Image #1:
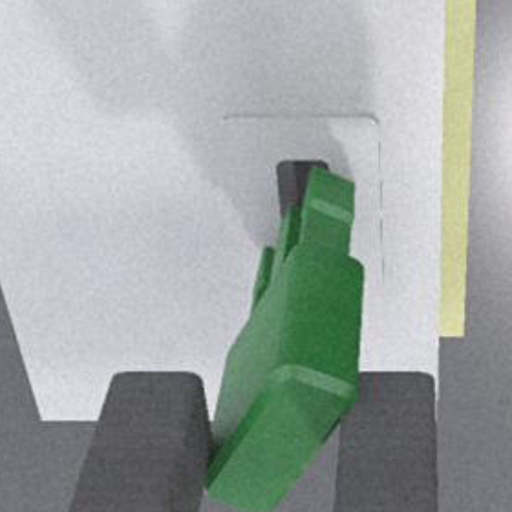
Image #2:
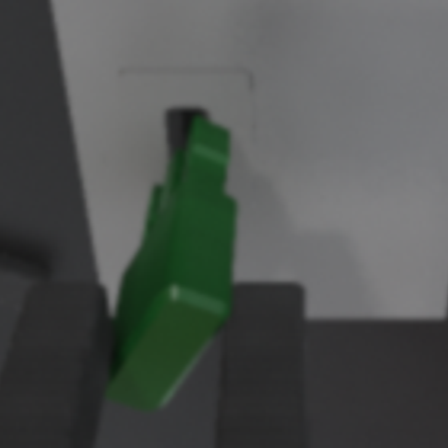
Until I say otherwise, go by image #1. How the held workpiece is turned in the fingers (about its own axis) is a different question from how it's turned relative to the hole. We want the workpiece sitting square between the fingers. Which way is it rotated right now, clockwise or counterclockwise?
Right now it's rotated clockwise, by 29°.
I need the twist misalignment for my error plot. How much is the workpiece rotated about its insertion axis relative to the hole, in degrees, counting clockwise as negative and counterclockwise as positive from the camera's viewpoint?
-29°
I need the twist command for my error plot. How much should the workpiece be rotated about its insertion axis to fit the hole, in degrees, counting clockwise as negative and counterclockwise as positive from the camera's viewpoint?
29°
